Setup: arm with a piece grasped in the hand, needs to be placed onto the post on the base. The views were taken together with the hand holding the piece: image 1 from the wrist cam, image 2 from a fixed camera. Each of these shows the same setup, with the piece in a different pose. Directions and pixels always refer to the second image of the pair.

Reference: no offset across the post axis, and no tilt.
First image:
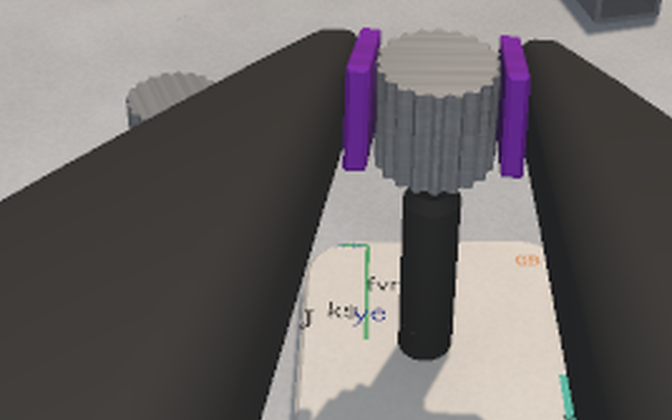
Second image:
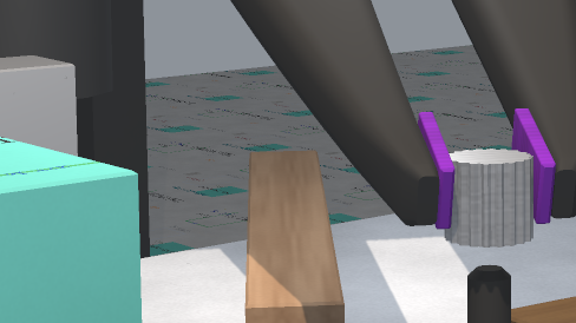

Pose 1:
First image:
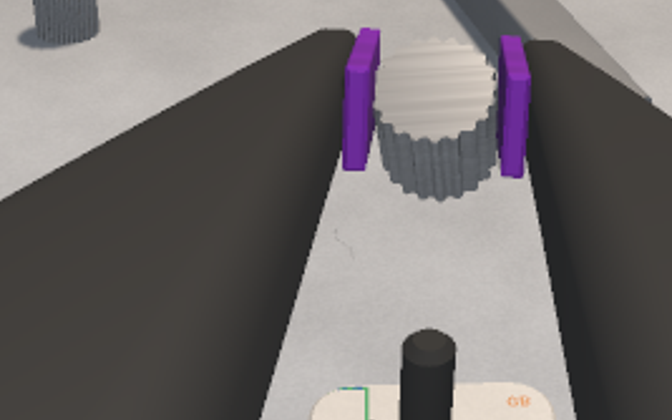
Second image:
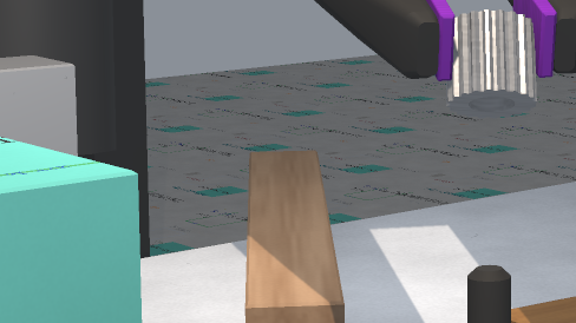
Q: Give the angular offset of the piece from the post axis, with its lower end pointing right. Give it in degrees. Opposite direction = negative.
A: 1.3
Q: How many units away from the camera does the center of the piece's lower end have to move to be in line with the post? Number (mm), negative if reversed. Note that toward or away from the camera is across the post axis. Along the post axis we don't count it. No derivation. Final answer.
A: 2.7
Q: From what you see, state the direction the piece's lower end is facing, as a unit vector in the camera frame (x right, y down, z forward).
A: [0.03, 0.94, -0.34]
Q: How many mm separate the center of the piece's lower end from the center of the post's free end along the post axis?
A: 26.9 mm

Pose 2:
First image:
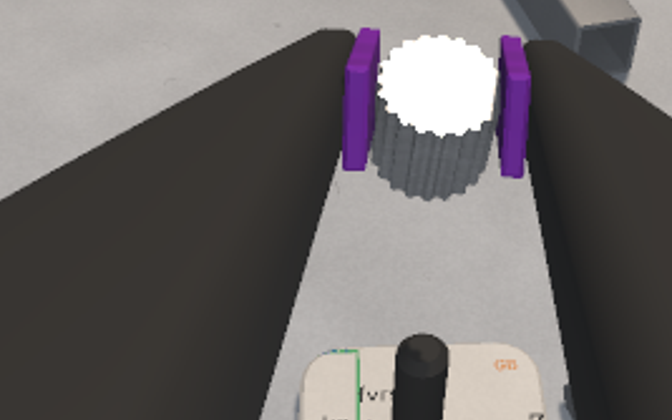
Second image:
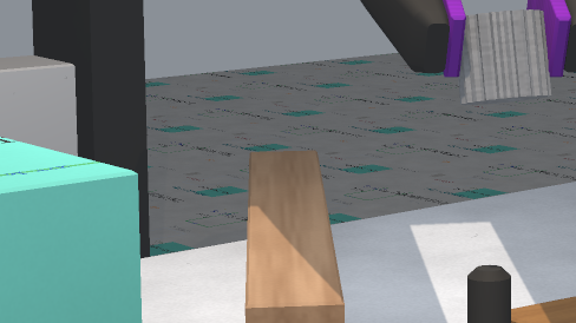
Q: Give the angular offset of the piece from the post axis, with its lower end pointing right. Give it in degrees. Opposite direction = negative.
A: 5.4
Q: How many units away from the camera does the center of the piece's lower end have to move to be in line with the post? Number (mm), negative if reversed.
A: 7.0
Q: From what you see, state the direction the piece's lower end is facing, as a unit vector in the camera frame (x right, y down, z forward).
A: [0.10, 0.99, -0.07]
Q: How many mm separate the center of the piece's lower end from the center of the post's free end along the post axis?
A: 28.2 mm

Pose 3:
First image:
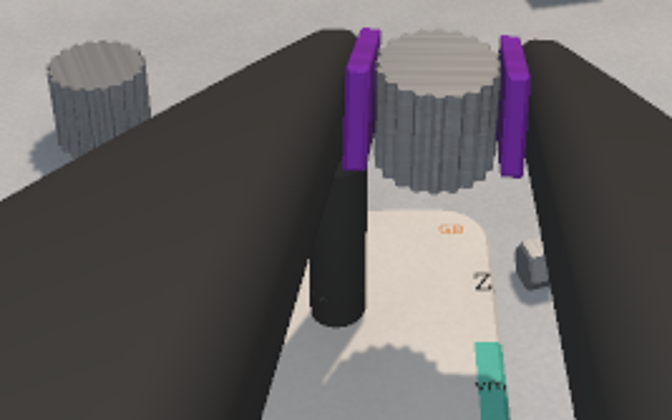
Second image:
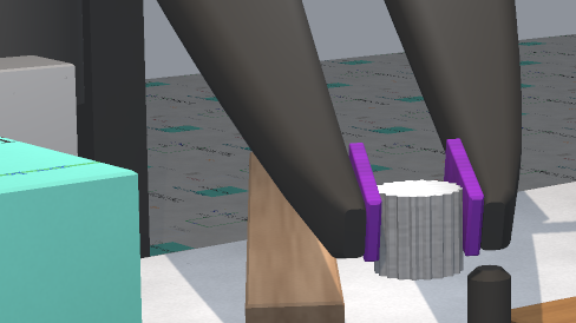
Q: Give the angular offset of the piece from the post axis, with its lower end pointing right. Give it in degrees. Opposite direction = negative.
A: 0.1
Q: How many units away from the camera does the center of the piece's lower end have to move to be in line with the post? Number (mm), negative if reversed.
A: 1.6
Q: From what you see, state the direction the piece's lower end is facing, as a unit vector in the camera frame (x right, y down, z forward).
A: [0.00, 0.99, 0.12]
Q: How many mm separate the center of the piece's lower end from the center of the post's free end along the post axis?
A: 0.2 mm
